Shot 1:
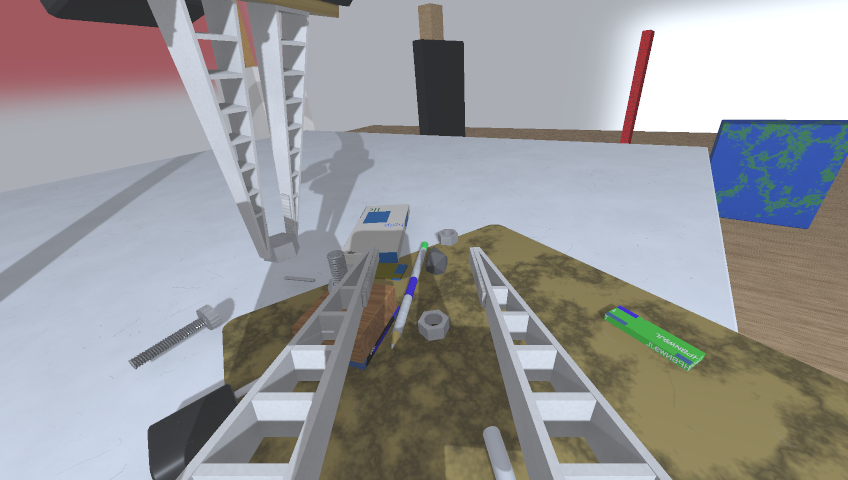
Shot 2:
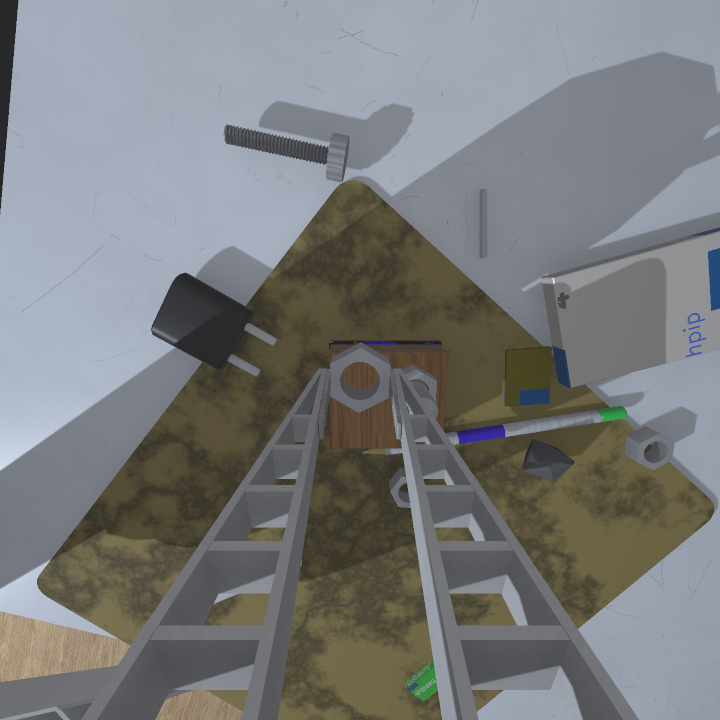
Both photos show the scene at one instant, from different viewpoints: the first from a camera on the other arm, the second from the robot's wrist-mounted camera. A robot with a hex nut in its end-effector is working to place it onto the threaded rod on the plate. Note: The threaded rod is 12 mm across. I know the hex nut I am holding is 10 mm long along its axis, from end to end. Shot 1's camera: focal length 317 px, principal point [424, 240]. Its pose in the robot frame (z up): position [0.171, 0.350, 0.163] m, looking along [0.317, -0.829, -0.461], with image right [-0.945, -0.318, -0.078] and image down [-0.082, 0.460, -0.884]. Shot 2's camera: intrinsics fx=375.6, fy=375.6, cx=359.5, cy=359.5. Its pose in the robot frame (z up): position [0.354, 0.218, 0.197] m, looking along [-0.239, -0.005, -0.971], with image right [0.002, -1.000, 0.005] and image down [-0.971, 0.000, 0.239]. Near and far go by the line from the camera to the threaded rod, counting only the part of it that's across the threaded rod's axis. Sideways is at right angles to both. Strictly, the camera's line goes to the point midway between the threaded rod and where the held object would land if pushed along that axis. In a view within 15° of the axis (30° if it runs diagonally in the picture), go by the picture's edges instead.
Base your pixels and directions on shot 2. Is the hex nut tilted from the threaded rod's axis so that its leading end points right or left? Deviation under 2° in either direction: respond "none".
none
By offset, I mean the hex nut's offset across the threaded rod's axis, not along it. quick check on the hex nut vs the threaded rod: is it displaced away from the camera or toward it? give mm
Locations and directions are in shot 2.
toward the camera, 25.9 mm
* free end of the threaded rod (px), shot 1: [335, 253]
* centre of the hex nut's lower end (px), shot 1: [282, 254]
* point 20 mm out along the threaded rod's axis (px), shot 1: [329, 227]
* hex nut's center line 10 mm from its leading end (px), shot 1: [278, 240]
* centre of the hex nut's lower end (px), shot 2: [359, 372]
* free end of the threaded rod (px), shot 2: [423, 412]
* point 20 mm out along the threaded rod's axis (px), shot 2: [433, 433]
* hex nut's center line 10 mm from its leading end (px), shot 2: [360, 381]
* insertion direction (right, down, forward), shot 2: [-0.01, -0.24, 0.97]
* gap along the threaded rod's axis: 12.0 mm
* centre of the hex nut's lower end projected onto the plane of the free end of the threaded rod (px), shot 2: [359, 364]
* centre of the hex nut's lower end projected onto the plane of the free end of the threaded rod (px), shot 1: [287, 270]
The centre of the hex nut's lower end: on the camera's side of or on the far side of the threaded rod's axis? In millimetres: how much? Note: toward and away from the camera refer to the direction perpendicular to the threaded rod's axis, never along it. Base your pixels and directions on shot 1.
camera's side, 5.1 mm
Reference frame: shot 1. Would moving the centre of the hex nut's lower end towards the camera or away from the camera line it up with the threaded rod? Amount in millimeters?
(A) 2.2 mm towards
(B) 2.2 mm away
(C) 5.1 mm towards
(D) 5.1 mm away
D
